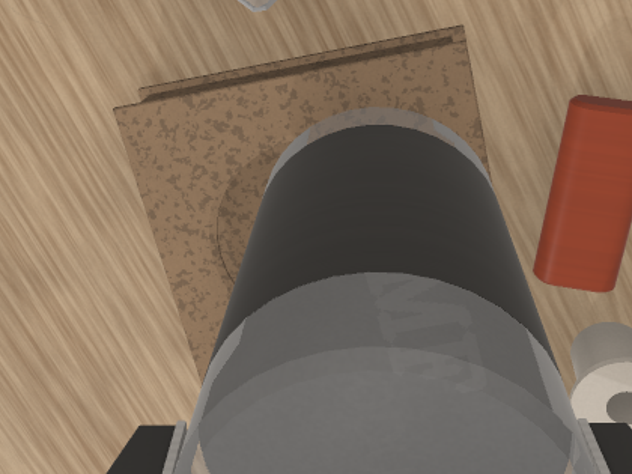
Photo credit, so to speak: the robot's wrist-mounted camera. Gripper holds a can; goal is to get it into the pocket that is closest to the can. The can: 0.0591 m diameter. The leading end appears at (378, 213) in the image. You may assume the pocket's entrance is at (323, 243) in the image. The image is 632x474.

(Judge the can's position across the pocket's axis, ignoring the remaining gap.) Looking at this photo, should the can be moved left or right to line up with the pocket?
It should be moved left.
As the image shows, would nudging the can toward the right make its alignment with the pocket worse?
Yes
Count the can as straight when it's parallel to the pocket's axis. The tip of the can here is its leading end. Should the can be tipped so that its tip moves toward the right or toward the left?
Its tip should move toward the right.
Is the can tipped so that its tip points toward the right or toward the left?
Its tip points toward the left.
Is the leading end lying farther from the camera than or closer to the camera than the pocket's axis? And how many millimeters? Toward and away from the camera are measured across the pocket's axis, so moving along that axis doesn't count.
16 mm closer
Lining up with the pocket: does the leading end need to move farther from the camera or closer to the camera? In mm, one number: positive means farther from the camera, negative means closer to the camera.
16
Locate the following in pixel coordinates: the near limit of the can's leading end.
(402, 114)
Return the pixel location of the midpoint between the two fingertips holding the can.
(379, 446)
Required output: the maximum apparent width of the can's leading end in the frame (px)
214
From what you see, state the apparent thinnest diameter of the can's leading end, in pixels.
192
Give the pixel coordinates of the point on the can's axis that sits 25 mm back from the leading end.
(378, 262)
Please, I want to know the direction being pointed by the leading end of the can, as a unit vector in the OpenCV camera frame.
[0.07, -0.32, 0.95]
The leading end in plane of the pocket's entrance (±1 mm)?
no
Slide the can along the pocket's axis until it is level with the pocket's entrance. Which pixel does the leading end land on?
(379, 202)
